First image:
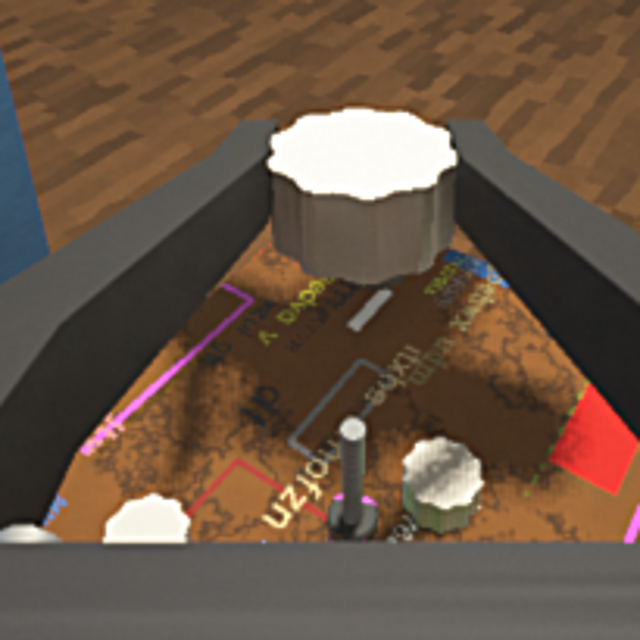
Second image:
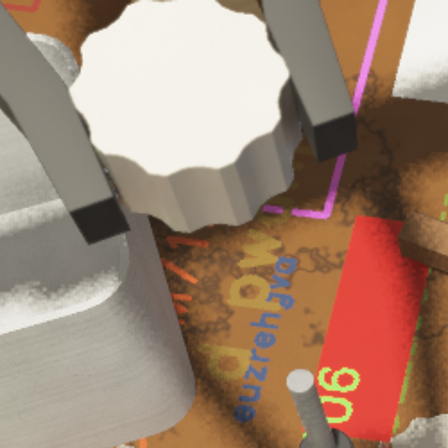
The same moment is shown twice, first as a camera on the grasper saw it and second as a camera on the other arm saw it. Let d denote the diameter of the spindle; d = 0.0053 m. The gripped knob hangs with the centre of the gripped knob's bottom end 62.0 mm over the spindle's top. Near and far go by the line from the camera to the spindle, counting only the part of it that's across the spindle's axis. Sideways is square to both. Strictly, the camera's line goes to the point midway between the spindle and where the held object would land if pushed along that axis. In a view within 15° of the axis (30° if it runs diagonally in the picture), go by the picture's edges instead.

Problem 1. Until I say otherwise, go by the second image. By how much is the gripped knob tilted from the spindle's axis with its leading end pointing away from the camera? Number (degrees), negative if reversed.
6
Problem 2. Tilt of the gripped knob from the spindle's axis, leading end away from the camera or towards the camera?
away
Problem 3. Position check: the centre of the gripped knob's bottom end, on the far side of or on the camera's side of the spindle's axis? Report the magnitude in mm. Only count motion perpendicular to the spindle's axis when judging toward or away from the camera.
far side, 7.6 mm
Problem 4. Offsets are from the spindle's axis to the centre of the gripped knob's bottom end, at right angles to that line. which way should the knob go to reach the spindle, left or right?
right
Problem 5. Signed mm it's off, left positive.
1.9 mm
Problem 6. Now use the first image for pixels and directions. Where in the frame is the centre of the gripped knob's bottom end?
(362, 229)
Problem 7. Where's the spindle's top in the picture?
(353, 429)
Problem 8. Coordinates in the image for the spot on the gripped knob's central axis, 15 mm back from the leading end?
(362, 151)
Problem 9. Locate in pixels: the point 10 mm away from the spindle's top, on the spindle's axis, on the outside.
(353, 398)
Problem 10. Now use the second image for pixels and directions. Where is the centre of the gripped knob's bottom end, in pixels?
(201, 145)
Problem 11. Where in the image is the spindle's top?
(300, 380)
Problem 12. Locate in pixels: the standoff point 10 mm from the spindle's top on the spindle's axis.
(290, 354)
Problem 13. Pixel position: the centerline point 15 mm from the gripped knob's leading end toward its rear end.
(180, 84)
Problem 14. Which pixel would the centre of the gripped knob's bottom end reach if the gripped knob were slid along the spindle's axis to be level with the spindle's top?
(279, 352)
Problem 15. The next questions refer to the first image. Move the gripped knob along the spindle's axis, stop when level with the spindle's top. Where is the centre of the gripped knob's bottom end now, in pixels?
(359, 460)
